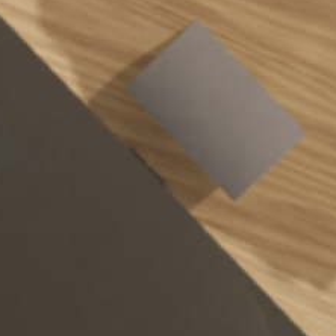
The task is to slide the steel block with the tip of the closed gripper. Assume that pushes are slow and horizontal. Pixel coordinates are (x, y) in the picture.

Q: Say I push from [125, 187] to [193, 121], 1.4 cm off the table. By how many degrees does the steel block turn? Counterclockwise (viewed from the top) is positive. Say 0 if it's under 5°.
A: 0
